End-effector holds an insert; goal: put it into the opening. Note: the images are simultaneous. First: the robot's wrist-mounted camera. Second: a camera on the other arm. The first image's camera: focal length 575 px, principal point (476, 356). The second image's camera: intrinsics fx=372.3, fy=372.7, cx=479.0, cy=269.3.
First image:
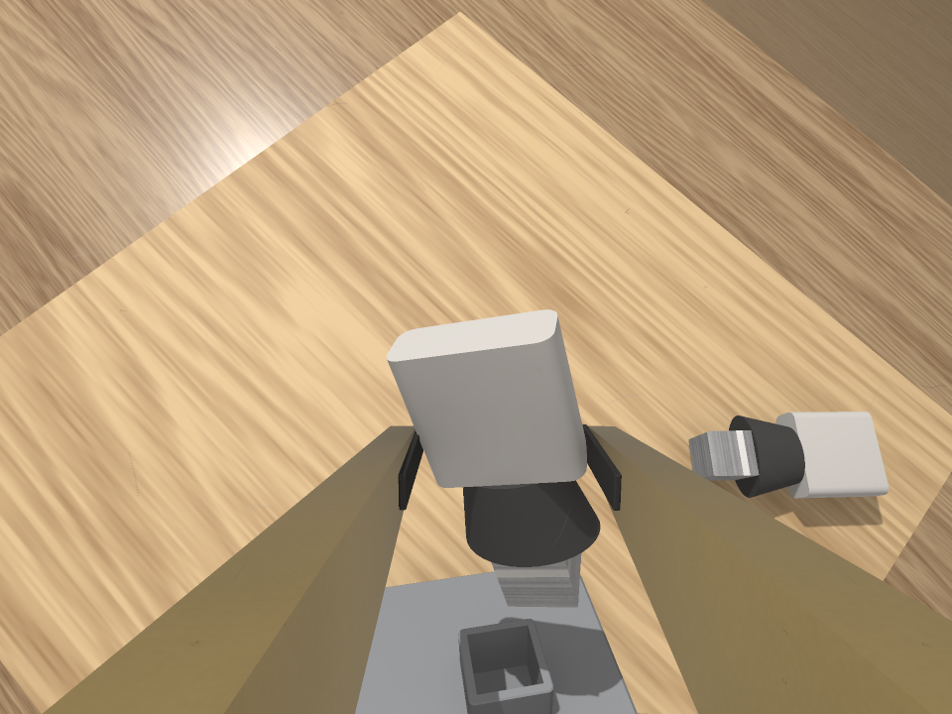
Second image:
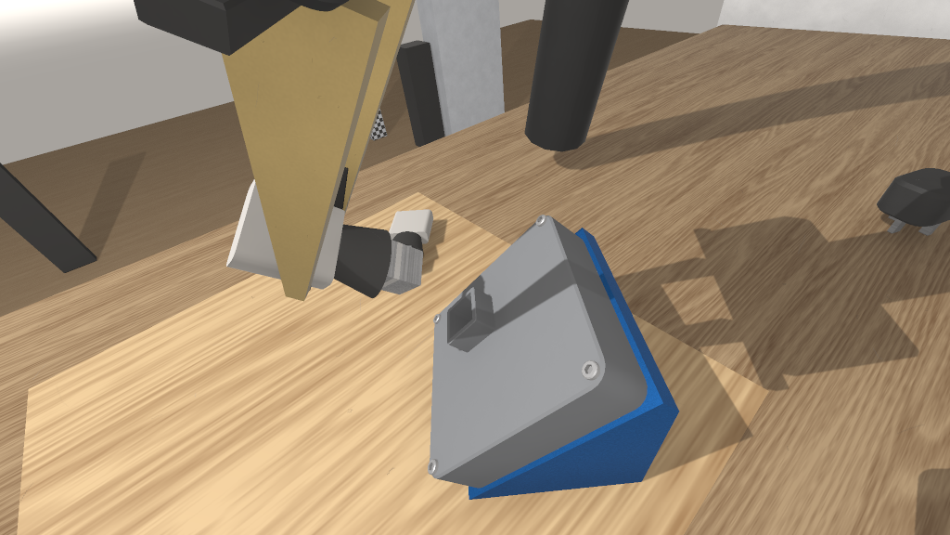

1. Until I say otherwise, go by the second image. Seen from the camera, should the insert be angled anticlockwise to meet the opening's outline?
Yes
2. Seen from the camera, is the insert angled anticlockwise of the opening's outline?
No
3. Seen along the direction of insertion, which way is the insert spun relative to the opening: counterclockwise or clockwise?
It's spun clockwise.
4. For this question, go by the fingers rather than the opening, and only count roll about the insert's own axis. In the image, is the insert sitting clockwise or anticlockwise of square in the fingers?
clockwise
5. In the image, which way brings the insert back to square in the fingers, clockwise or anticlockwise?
anticlockwise
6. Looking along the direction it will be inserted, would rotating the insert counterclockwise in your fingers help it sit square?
Yes
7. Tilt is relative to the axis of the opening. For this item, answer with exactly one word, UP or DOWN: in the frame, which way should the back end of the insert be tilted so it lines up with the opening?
UP
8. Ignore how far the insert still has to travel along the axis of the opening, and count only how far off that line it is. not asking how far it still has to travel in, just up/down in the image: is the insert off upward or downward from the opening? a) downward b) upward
b
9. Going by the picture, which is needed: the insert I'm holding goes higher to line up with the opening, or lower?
lower
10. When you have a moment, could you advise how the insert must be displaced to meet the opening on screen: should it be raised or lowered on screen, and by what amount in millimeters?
Lowered, 8.3 mm
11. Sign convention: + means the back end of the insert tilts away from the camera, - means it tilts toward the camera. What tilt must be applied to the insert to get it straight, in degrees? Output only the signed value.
+11
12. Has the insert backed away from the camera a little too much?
Yes
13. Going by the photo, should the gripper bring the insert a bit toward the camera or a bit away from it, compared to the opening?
A bit toward the camera, 8.9 mm.
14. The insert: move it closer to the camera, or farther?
Closer
